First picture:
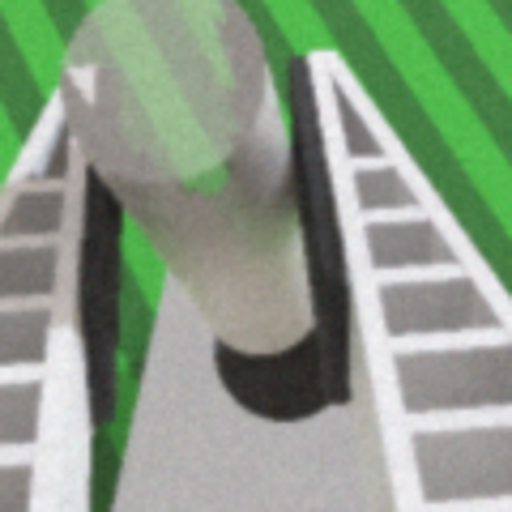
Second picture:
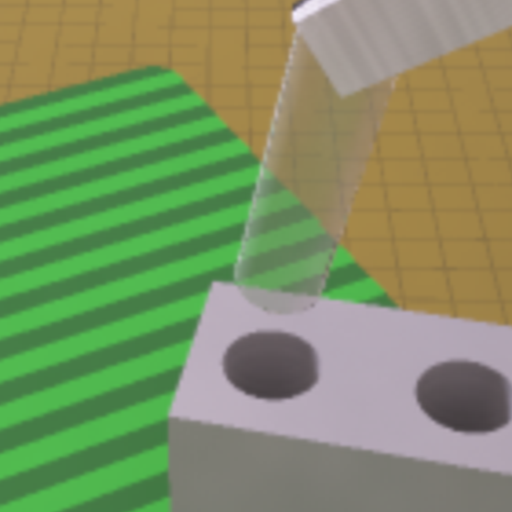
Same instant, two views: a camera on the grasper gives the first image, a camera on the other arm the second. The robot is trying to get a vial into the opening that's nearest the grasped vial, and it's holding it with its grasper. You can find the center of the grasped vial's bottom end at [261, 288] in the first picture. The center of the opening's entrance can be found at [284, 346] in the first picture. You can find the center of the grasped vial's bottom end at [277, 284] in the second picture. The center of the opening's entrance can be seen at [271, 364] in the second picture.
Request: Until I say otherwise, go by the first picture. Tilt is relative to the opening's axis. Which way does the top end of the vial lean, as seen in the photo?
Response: Left

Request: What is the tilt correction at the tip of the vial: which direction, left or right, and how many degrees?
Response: Left, 5°

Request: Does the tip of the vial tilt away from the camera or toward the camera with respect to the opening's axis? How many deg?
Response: away, 8°
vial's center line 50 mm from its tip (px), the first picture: [219, 198]
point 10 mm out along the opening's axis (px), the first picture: [285, 324]
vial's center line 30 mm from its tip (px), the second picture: [317, 150]
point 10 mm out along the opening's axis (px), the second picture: [275, 326]
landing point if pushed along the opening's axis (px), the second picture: [269, 375]
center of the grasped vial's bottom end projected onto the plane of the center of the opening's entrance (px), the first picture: [260, 342]

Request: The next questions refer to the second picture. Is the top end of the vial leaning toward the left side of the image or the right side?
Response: Right side
